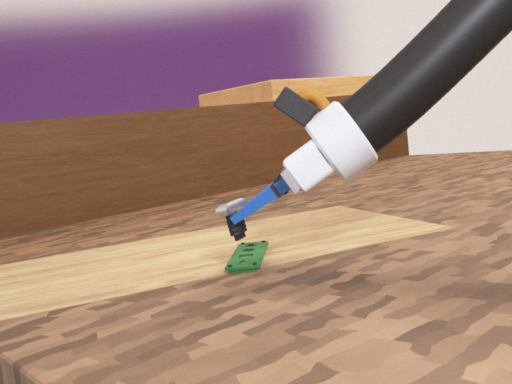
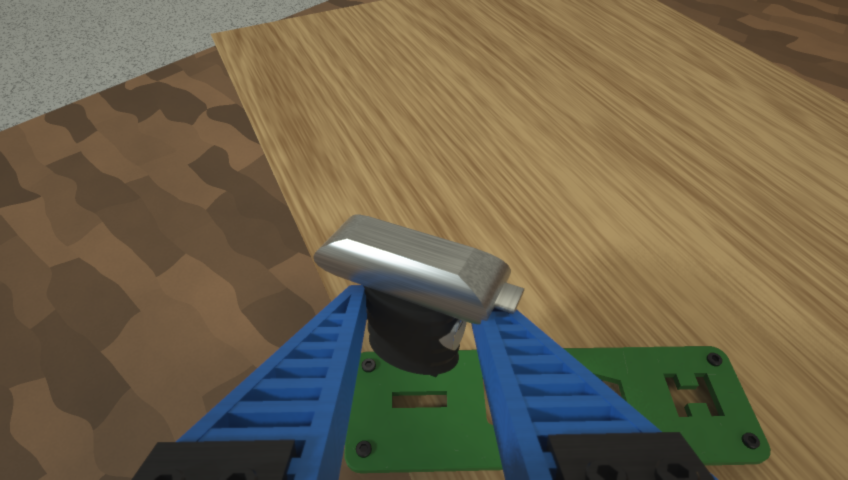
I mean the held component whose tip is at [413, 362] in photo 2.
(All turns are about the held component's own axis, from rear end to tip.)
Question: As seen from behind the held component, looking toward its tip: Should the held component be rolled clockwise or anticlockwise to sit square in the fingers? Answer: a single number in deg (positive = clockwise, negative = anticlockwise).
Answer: -27

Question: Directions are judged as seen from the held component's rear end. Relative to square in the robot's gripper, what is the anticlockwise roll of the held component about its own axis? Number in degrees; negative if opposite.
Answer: -27

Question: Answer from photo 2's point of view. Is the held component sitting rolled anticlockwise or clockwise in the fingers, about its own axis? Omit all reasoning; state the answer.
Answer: clockwise

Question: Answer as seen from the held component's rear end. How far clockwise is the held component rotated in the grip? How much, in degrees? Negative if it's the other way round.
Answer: +27
